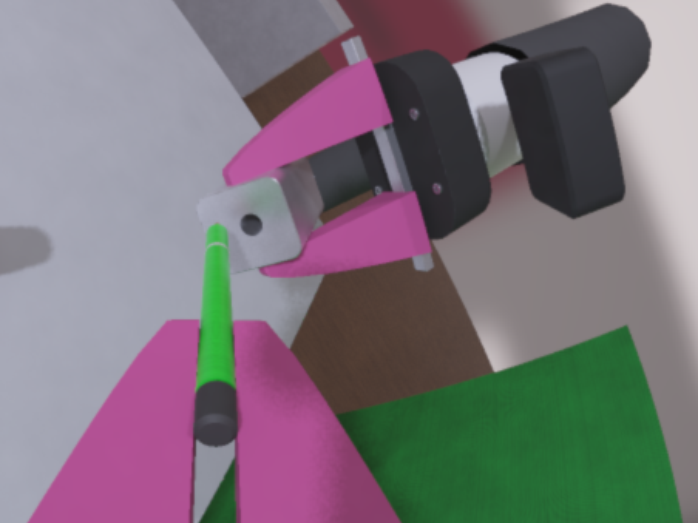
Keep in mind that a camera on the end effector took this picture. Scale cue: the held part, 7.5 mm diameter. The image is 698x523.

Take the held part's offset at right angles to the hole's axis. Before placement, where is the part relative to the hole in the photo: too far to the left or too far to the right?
It's too far to the left.
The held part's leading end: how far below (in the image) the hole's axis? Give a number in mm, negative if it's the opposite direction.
-1.4
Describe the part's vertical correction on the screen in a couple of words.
Move it down
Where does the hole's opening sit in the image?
(251, 224)
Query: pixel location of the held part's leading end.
(217, 222)
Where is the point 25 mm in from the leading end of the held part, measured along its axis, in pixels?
(217, 246)
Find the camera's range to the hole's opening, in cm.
18.6 cm
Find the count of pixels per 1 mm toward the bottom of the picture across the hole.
2.6
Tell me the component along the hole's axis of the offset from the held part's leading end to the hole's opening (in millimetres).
5.8
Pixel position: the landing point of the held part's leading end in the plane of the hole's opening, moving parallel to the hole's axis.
(222, 218)
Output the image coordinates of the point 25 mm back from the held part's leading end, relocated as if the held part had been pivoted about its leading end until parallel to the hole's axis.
(191, 244)
